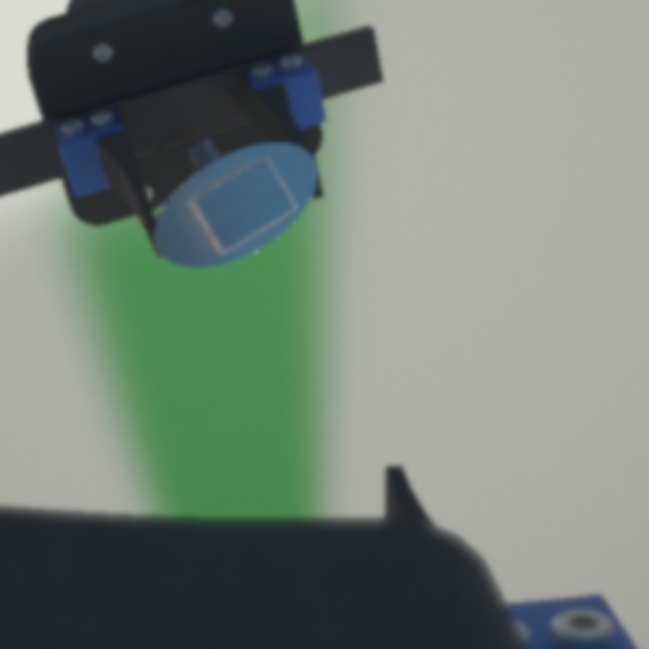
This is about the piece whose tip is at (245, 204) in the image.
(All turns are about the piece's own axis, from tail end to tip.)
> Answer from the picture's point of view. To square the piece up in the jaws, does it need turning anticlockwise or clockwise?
clockwise
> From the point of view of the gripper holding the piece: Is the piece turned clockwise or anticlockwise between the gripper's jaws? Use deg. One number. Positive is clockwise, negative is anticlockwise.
14
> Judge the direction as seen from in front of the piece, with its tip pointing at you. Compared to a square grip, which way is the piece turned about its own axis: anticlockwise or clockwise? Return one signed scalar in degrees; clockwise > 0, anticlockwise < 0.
-14
